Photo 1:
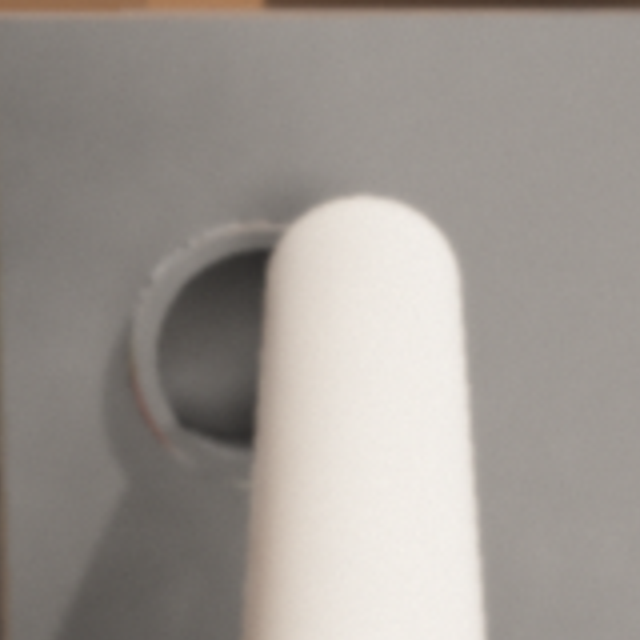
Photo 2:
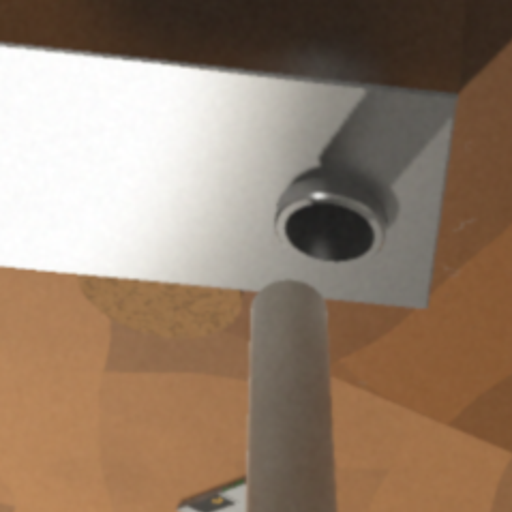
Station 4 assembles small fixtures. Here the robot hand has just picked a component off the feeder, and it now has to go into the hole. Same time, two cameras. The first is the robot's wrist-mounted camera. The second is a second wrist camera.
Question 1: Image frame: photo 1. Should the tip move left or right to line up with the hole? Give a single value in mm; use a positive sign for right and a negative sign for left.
-5
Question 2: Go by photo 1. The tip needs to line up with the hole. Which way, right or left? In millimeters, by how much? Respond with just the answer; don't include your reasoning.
Left, 5 mm
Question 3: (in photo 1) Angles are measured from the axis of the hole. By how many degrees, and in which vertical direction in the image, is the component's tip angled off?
21° up
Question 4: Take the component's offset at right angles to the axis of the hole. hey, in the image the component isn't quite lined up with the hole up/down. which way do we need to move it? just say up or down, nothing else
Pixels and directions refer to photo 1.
down
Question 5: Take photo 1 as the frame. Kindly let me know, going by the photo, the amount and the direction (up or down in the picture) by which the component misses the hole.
Up, 5 mm
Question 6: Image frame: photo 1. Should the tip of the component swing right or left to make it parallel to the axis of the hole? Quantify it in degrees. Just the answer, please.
Left, 7 degrees
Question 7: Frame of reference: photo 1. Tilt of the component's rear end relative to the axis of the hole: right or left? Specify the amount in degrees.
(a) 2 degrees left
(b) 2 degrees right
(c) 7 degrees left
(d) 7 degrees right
c
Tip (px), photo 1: (362, 287)
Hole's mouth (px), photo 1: (265, 356)
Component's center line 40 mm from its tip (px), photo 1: (363, 611)
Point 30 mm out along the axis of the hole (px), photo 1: (320, 386)
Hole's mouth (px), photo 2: (329, 233)
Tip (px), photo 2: (289, 312)
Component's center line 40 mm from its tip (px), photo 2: (291, 498)
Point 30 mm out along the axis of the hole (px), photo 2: (306, 407)
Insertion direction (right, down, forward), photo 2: [0.07, -0.89, 0.45]
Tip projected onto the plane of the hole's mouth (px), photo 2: (298, 249)
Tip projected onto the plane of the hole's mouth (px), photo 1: (339, 281)
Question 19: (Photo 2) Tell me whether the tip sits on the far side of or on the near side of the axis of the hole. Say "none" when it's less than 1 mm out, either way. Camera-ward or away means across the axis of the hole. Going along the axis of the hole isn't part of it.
Far side
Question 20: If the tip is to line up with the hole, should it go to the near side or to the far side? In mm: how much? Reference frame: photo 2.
Near side, 5 mm
